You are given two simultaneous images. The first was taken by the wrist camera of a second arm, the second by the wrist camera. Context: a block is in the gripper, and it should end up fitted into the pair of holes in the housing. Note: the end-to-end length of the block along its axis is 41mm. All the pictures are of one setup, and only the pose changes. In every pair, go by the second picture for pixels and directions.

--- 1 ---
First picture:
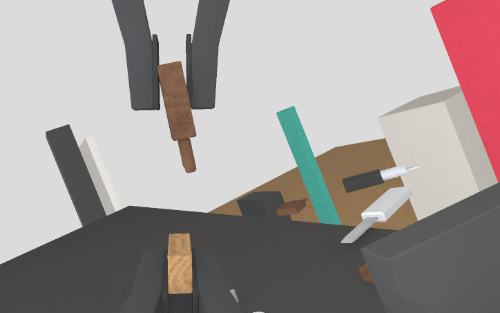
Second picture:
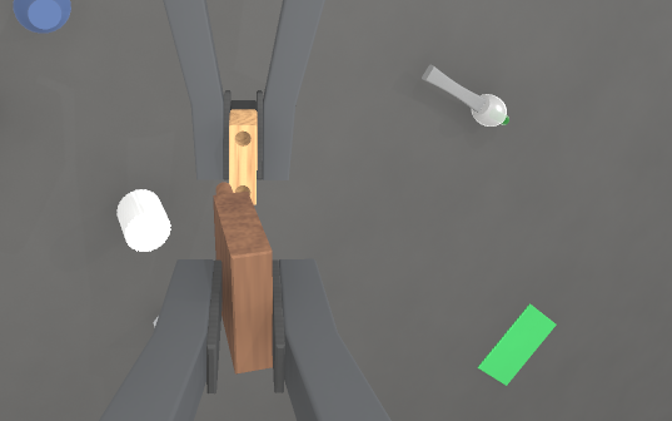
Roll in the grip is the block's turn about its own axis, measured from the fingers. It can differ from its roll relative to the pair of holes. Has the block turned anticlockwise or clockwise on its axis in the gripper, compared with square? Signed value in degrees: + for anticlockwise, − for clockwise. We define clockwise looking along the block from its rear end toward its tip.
+2
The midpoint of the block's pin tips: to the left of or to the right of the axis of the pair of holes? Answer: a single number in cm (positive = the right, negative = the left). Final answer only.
-0.5
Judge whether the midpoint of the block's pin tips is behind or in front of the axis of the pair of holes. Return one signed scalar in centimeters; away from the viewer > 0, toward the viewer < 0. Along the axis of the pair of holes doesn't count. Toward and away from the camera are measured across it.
+0.2
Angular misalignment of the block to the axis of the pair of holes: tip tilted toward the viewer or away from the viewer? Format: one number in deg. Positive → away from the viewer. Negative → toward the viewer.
+1

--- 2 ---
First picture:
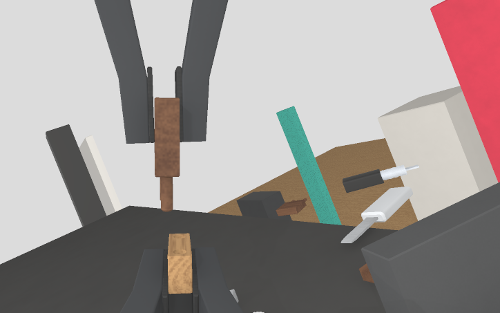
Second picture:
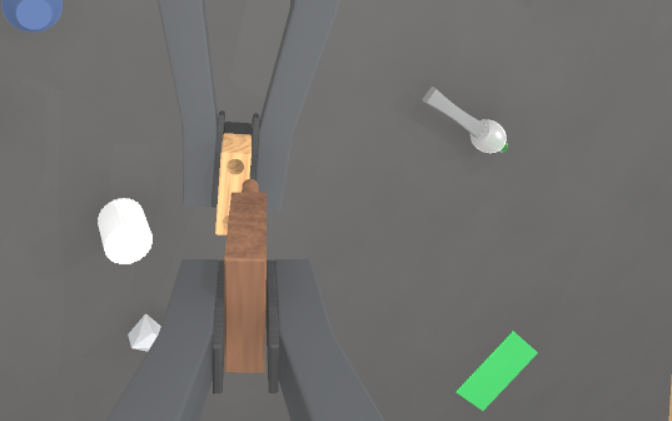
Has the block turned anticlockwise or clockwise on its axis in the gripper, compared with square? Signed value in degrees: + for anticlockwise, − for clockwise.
0
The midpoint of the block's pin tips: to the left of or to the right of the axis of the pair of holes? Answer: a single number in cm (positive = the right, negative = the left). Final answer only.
+0.5
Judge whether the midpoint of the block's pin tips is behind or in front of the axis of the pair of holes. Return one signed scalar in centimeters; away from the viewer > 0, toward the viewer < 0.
-0.3
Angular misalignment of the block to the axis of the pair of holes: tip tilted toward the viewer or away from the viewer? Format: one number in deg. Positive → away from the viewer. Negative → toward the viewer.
-1

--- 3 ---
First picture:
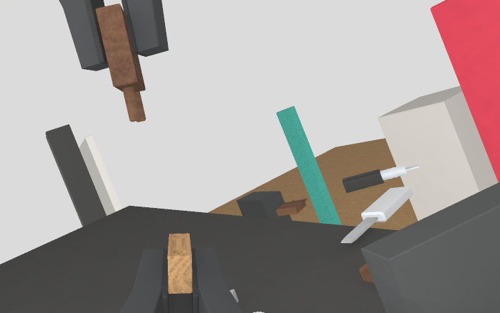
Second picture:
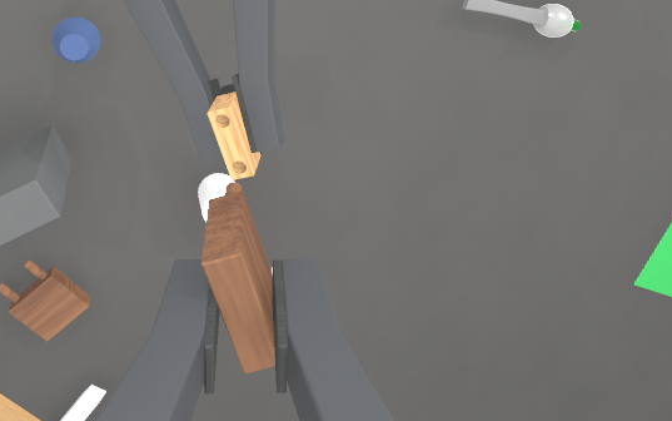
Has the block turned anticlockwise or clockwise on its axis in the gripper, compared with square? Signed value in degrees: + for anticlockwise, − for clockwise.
+18
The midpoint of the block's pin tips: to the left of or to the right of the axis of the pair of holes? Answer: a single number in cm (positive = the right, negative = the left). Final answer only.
+1.2
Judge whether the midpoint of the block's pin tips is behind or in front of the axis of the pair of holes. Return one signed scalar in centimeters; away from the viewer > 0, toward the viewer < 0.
-0.9
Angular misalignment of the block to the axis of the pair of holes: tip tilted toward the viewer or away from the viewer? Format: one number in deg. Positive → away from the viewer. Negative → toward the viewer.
+8
